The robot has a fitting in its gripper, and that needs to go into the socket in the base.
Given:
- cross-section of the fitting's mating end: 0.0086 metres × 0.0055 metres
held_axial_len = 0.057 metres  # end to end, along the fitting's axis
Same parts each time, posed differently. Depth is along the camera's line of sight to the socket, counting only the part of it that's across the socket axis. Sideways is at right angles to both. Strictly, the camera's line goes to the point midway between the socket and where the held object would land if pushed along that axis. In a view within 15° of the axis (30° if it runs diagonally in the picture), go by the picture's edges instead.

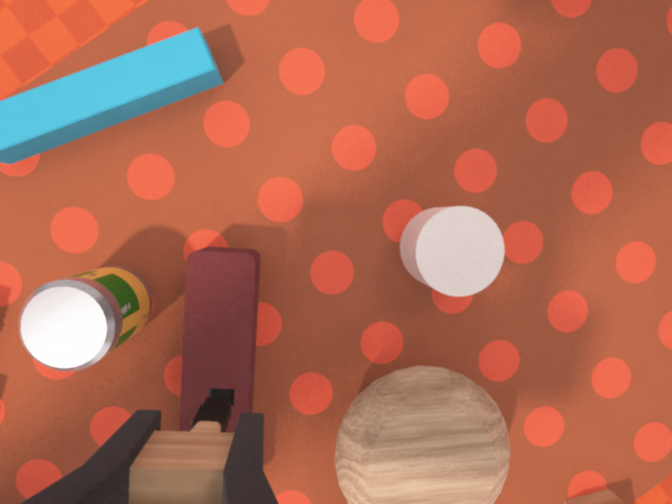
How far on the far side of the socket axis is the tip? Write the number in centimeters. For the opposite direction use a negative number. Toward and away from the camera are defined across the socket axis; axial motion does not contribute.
0.00
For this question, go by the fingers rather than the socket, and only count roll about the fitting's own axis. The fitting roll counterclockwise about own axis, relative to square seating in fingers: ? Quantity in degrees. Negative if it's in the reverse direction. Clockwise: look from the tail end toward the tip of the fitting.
0
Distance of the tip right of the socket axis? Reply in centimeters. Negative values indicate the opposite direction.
0.00
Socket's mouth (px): (221, 397)

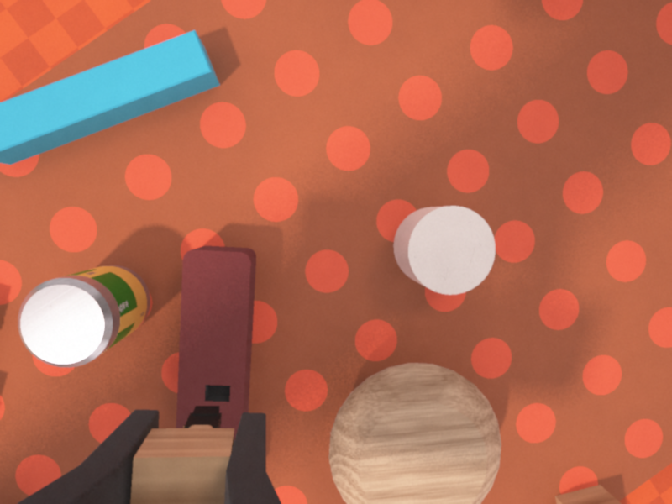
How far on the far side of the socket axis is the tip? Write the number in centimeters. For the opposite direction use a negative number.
0.37
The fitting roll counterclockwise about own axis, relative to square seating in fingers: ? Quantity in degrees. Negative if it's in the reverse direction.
0
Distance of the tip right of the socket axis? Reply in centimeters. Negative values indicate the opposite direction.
-0.04
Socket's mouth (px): (217, 393)

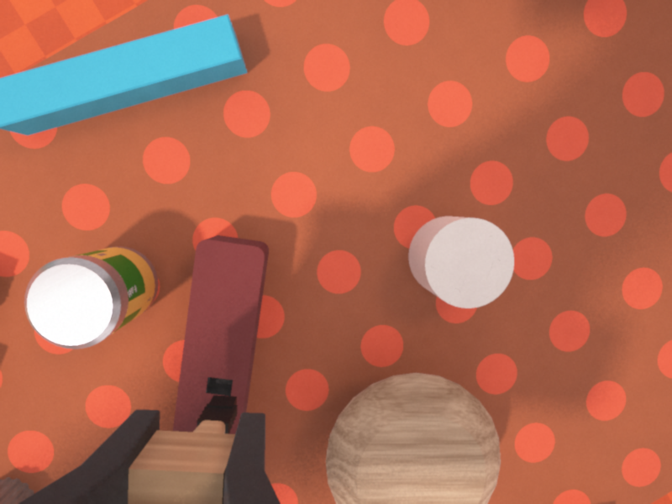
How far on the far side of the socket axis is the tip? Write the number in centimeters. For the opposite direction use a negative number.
0.14
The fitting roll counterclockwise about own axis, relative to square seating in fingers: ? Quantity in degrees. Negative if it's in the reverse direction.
0
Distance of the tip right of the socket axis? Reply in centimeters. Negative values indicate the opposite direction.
0.44
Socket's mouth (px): (219, 386)

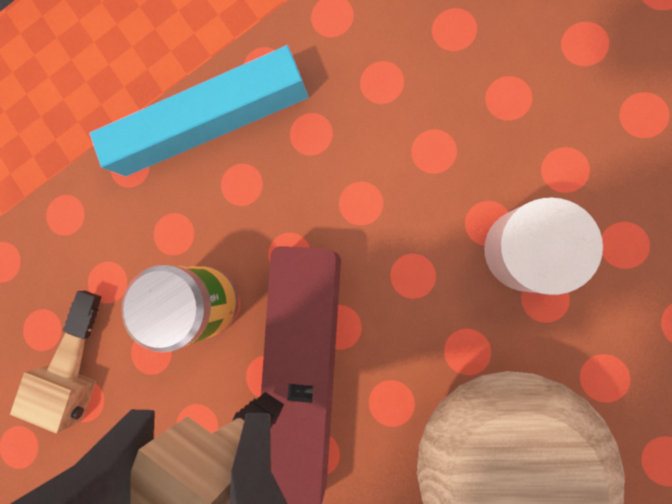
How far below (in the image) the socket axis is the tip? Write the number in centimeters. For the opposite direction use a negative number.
0.20
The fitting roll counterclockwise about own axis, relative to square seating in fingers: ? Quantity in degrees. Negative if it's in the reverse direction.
-20
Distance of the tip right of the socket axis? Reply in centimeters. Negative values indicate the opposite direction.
-0.89
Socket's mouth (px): (300, 393)

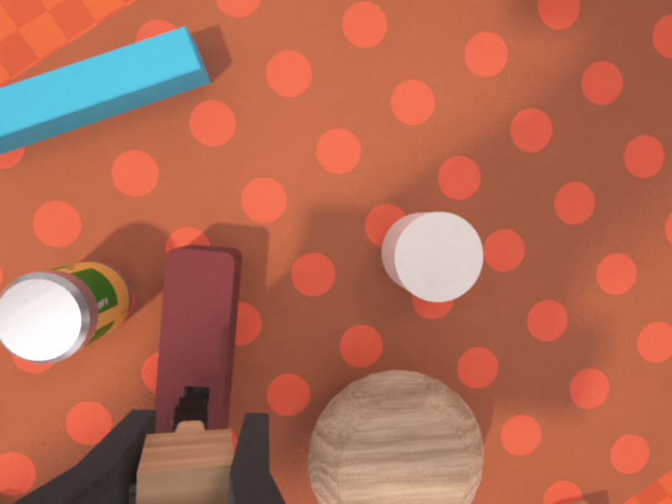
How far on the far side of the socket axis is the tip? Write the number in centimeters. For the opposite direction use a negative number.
0.00
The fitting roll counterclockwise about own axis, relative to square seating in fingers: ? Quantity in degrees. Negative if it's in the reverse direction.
0
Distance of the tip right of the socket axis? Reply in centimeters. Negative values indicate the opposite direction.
0.00
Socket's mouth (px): (196, 395)

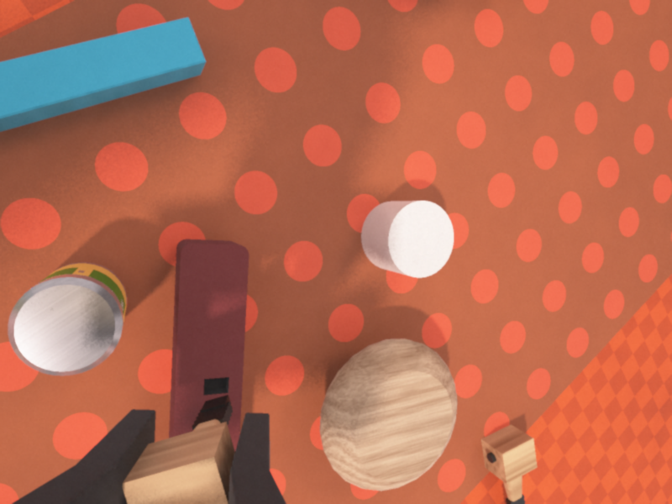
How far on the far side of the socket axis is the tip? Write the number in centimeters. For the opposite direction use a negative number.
0.22
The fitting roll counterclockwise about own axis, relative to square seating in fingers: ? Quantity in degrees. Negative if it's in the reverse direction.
18
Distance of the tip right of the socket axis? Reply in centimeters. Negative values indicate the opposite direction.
-0.14
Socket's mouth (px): (216, 386)

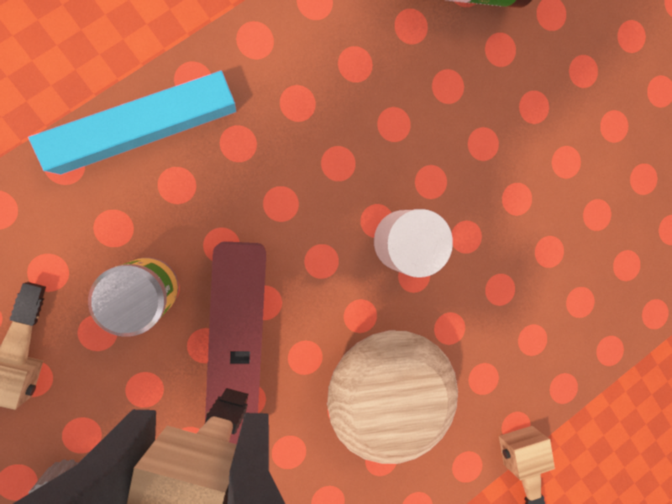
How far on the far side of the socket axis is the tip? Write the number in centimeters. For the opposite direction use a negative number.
-0.29
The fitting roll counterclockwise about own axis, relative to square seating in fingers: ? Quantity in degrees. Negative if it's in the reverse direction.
-10
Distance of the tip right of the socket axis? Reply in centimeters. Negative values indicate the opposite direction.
0.01
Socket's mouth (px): (239, 357)

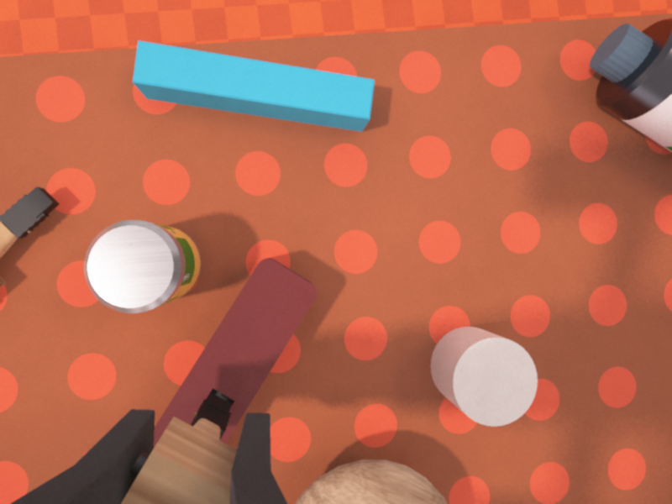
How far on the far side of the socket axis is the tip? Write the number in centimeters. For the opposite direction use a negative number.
-0.01
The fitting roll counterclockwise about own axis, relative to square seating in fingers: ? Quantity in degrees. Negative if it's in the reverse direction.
-27
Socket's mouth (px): (219, 402)
